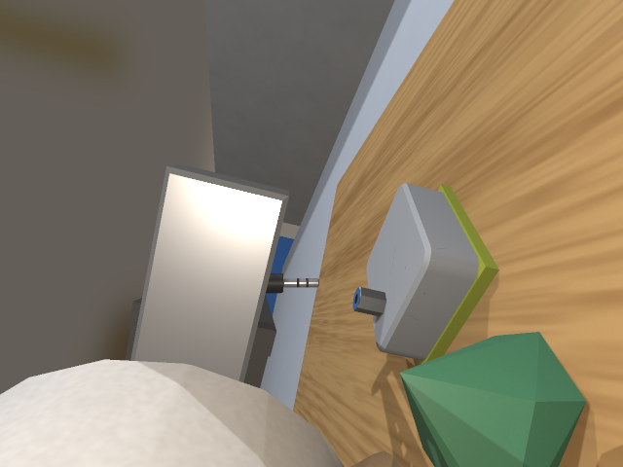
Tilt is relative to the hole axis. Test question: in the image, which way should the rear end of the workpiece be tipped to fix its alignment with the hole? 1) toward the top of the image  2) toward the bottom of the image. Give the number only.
1
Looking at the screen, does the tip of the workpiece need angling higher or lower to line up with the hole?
Lower
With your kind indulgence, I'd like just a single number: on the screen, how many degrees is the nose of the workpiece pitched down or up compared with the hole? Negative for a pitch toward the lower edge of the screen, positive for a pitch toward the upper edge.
+13°
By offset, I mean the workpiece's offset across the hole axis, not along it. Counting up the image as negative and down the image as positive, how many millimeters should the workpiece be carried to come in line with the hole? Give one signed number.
+2.8 mm
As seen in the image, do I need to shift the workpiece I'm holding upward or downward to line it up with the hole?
downward
